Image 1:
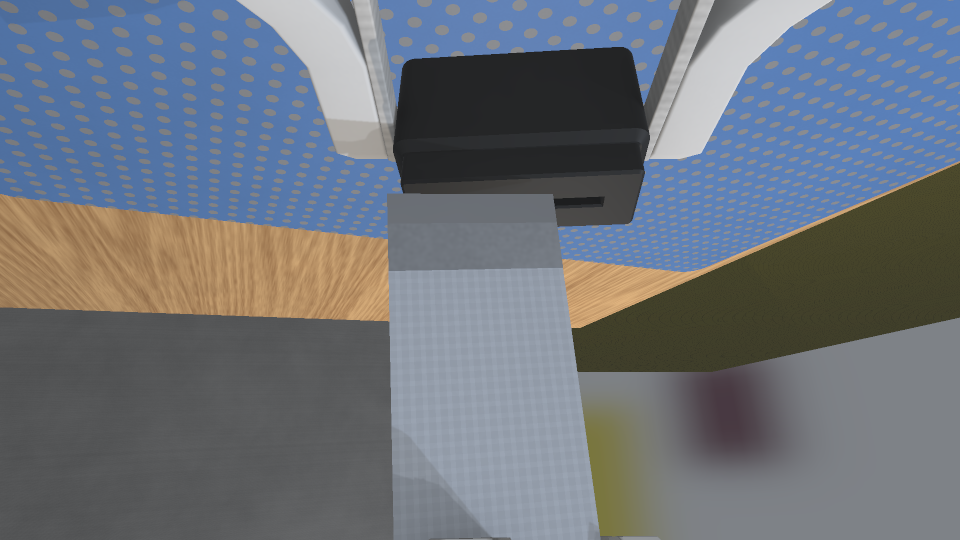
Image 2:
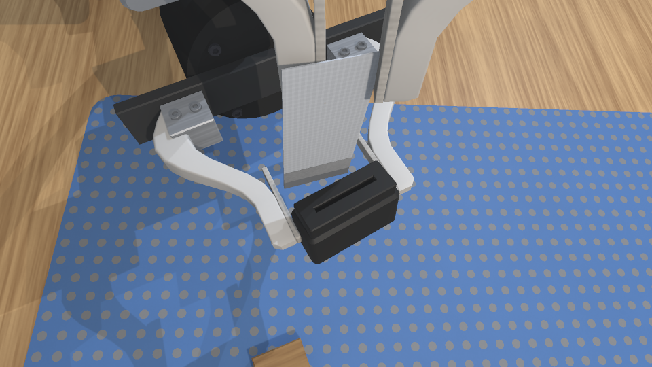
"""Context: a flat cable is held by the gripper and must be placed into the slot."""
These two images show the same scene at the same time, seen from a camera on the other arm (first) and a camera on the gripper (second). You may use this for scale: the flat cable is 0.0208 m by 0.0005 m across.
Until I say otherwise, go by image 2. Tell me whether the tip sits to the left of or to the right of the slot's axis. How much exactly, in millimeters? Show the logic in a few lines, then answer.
Tip at [316, 180], slot at [345, 193]
Gap along the axis ≈ 3.7 mm
Pushed straight in, it lands at [317, 186]
Its miss has a component of 27.5 px to the left
Scale that way ≈ 3.14 px/mm
Offset = 27.5 / 3.14 = 8.8 mm
Final answer: left, 8.8 mm
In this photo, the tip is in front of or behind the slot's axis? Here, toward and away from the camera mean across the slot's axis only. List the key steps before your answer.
Image 2: tip at [316, 180], slot at [345, 193]
Image 1: tip at [471, 194], slot at [521, 205]
Let g be the gap along the axis, d the offset away from image 2's camera, and s the offset to the right in image 2
s ≈ -8.8 mm
In image 2 it looks 4.6 mm out along the axis: 0.52 g + 0.85 d + 0.06 s = 4.6
In image 1 it looks -1.6 mm out along the axis: 0.79 g - 0.55 d + 0.28 s = -1.6
Solving: g = 3.7 mm, d = 3.8 mm
Final answer: behind
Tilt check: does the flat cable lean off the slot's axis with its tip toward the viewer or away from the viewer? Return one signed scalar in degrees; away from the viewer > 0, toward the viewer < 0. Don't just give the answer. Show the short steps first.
Tip at [316, 180]
50 mm back along its center line: [333, 67]
If it were straight, that would be at [295, 43]
The difference has a component of 23.0 px toward the viewer
At about 3.26 px/mm, that's 23.0 / 3.26 = 7.1 mm
Its tail end leans asin(7.1 / 50) = 8° that way, so its tip points away from the viewer
Final answer: 8
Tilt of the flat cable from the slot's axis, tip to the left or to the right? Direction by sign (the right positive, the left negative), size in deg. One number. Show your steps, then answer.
Tip at [316, 180]
50 mm back along its center line: [333, 67]
If it were straight, that would be at [295, 43]
The difference has a component of 36.0 px to the right
At about 5.03 px/mm, that's 36.0 / 5.03 = 7.2 mm
Its tail end leans asin(7.2 / 50) = 8° that way, so its tip points to the left
Final answer: -8
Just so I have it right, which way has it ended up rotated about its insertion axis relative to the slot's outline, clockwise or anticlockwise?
Clockwise
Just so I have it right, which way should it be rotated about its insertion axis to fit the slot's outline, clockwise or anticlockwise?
Anticlockwise
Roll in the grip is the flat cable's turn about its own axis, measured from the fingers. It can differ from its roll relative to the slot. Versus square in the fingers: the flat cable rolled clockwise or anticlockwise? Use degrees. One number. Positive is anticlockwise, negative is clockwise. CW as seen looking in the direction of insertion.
17
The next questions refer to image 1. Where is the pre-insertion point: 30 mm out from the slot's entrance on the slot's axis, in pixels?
[530, 421]
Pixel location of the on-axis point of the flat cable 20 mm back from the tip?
[484, 353]
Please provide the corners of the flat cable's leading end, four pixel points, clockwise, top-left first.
[389, 193], [550, 194], [549, 196], [389, 195]
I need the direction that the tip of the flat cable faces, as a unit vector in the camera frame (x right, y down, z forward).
[-0.08, -0.93, 0.36]
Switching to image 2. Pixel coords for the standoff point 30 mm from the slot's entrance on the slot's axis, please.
[342, 130]
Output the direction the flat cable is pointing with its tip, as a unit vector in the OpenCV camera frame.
[-0.09, 0.43, 0.90]
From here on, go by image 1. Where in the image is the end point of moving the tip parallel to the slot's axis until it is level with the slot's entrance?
[472, 172]
